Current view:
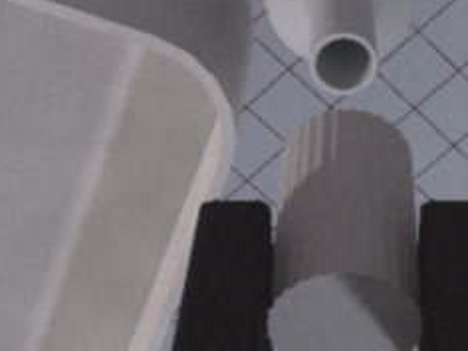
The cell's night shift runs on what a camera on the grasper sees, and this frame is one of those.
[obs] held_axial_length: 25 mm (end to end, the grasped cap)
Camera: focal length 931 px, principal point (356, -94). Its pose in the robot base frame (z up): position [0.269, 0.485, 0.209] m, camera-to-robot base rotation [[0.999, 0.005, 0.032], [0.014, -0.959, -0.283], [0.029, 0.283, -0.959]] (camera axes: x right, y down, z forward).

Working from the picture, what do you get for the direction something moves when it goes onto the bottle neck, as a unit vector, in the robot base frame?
[0.00, 0.00, -1.00]
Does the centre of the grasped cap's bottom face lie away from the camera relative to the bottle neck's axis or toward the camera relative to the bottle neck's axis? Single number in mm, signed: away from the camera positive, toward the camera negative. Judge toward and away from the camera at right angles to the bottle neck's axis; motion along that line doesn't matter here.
1.2
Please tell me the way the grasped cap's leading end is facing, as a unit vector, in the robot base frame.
[0.03, 0.20, -0.98]
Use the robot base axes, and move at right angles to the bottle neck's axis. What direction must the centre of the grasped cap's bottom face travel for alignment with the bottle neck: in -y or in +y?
+y
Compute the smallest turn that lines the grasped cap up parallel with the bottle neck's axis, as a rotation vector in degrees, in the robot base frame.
[-12, 2, 0]
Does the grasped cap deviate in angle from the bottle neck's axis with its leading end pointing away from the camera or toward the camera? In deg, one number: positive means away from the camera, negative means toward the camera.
-12
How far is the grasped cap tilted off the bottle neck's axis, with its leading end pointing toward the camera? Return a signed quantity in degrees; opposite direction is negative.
12
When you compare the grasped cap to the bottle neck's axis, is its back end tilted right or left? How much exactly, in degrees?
left, 2 degrees
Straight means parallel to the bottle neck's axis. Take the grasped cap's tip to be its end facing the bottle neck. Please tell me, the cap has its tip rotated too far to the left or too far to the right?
Too far to the right.
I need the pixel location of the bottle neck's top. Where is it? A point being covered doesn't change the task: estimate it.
(343, 64)
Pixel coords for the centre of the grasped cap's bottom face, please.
(347, 159)
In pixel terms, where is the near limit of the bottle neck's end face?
(342, 32)
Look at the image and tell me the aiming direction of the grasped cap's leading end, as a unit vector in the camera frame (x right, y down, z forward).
[0.00, -0.47, 0.88]
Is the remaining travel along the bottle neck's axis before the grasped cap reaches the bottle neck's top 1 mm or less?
no
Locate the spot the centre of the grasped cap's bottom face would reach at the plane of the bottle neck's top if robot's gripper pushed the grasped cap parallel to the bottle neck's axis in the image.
(344, 71)
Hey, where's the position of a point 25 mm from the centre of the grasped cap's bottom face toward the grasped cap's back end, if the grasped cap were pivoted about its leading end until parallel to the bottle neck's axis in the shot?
(351, 290)
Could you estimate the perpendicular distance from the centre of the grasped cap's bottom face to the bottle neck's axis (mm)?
1.2 mm
